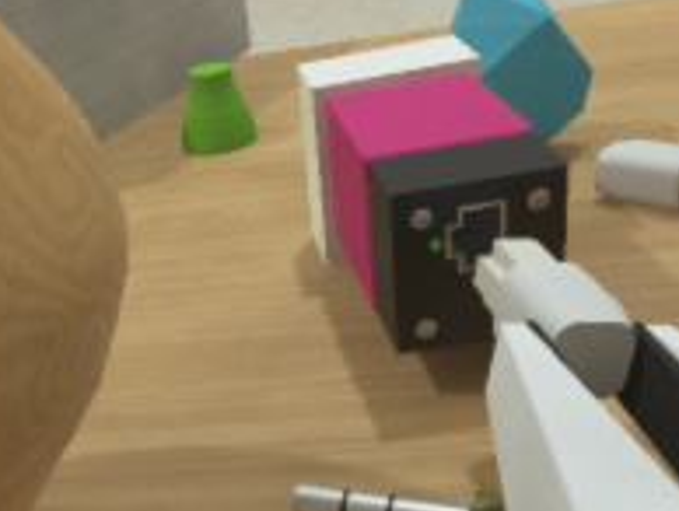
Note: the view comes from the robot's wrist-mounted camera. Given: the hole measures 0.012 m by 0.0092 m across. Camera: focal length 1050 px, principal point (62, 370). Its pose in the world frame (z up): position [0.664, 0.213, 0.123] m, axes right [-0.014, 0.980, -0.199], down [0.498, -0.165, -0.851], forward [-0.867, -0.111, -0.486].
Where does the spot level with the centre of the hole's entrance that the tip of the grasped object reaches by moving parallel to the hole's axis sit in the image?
(481, 236)
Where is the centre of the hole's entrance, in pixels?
(481, 236)
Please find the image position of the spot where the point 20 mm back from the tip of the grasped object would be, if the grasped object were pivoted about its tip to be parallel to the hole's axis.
(548, 322)
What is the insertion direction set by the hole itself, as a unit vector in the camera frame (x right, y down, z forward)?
[0.04, -0.50, 0.86]
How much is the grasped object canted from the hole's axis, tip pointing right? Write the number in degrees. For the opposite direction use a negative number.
1
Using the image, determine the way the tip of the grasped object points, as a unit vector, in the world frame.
[-1.00, 0.03, -0.07]
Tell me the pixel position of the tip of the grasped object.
(507, 270)
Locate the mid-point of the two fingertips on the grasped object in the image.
(571, 354)
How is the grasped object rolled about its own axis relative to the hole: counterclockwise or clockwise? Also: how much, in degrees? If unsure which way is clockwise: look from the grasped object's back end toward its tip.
11 deg clockwise
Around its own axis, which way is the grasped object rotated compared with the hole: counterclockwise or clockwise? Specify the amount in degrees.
11 deg clockwise
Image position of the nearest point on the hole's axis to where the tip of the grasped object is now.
(507, 270)
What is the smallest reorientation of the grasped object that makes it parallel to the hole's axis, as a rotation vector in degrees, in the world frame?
[0, 4, 0]
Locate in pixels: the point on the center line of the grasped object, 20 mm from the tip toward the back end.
(548, 315)
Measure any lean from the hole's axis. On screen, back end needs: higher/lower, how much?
Lower, 4°
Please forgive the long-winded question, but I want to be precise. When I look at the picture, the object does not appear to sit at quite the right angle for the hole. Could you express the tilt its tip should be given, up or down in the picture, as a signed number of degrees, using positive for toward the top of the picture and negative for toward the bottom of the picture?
+4°
